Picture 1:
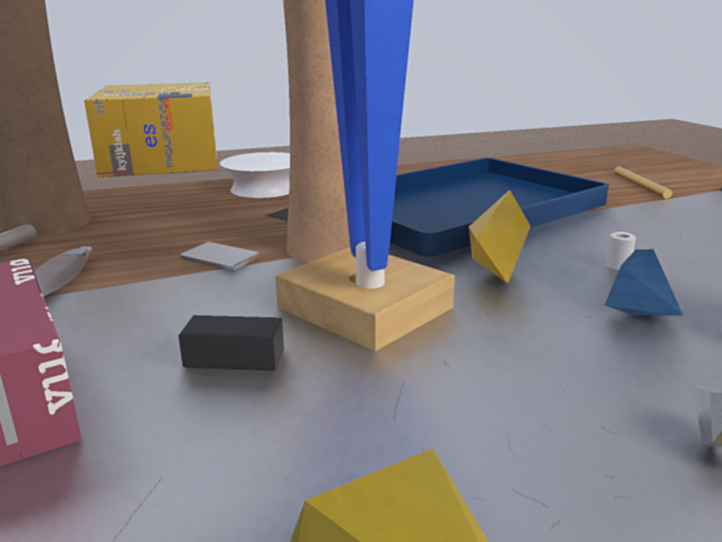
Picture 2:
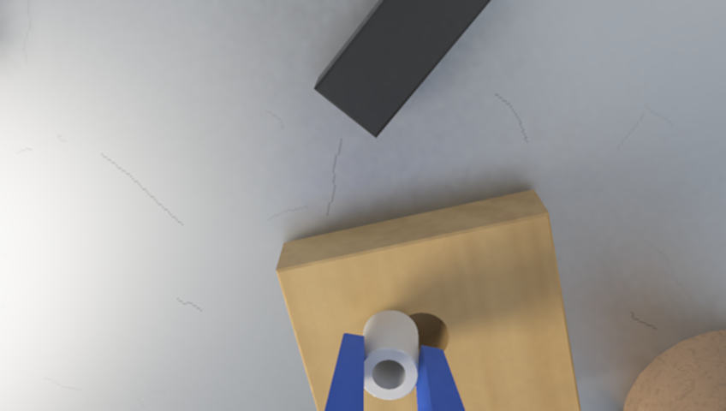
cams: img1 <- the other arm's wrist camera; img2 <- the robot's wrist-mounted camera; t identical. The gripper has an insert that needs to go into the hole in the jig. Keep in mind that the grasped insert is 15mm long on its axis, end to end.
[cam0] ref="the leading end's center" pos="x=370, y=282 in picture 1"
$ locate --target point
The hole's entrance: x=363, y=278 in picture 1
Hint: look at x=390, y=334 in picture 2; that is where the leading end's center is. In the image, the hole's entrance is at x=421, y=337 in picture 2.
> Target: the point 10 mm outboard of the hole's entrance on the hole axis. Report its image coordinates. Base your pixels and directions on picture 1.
x=362, y=255
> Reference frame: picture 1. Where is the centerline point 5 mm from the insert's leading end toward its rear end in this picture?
x=370, y=270
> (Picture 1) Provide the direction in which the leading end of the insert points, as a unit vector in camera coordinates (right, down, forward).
[-0.01, 0.91, 0.41]
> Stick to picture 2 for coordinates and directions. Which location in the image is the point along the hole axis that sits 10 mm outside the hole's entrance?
x=424, y=362
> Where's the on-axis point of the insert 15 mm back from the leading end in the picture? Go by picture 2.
x=388, y=373
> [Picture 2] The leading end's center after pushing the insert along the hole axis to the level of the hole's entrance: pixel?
x=390, y=333
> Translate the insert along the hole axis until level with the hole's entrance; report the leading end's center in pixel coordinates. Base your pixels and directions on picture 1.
x=370, y=284
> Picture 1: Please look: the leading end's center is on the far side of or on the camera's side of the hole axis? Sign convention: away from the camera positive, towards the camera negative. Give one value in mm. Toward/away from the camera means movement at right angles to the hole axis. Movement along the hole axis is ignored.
-5.9
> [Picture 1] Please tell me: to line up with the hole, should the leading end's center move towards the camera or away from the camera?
Away
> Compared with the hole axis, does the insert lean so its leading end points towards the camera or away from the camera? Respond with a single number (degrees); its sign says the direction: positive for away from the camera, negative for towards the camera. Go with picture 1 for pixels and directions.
2
